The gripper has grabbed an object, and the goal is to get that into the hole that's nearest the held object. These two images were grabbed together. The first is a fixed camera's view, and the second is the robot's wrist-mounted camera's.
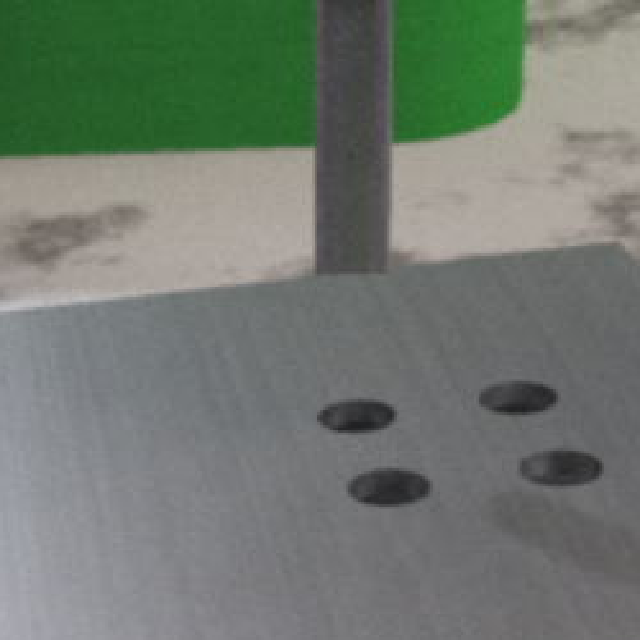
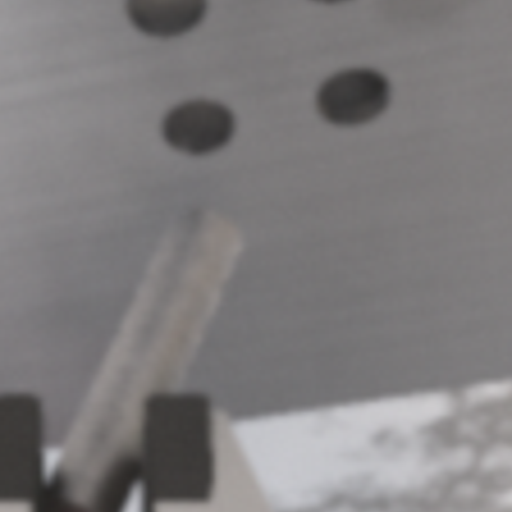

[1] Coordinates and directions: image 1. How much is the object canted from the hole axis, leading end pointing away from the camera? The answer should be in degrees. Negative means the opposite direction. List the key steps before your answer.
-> If it were straight, the object would be seen about 68° from end-on
It's seen about 90° from end-on
Its back end leans 90 - 68 = 22° farther from the camera, so its leading end points closer to the camera
So: -22

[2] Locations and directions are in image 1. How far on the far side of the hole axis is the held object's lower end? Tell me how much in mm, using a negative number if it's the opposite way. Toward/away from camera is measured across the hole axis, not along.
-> 0.0
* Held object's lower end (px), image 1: [352, 273]
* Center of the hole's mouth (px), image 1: [356, 416]
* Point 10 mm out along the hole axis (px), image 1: [354, 320]
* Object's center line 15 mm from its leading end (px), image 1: [353, 110]
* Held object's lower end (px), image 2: [205, 235]
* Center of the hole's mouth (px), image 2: [198, 127]
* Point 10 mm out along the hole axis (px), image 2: [203, 199]
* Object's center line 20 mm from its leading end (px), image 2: [133, 393]
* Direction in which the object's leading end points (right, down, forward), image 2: [0.36, -0.77, 0.53]
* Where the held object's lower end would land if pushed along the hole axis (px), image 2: [198, 128]
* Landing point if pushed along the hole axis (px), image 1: [356, 416]

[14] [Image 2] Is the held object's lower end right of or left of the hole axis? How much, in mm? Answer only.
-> 0.0 mm
